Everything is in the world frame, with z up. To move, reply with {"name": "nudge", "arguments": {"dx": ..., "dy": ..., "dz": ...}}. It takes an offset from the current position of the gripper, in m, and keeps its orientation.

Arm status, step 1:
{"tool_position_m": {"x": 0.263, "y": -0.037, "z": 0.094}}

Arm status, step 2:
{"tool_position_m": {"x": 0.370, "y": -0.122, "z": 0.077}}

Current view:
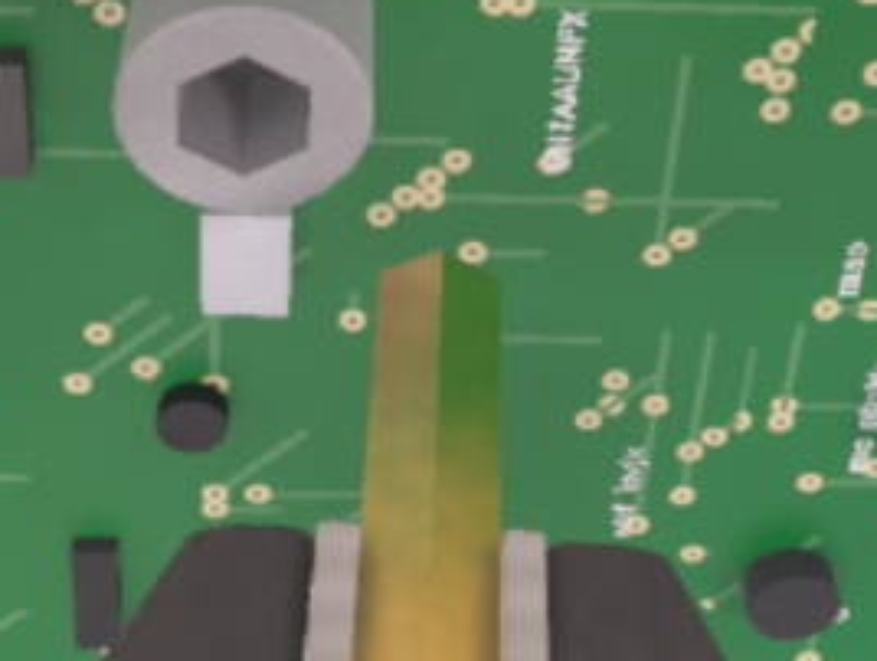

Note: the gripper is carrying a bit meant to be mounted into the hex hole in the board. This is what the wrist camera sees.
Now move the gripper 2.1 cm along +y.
{"name": "nudge", "arguments": {"dx": 0.000, "dy": 0.021, "dz": 0.000}}

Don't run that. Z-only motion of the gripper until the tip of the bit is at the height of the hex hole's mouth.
{"name": "nudge", "arguments": {"dx": 0.000, "dy": 0.000, "dz": -0.007}}

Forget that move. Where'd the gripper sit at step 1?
{"x": 0.263, "y": -0.037, "z": 0.094}

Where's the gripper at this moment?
{"x": 0.370, "y": -0.122, "z": 0.077}
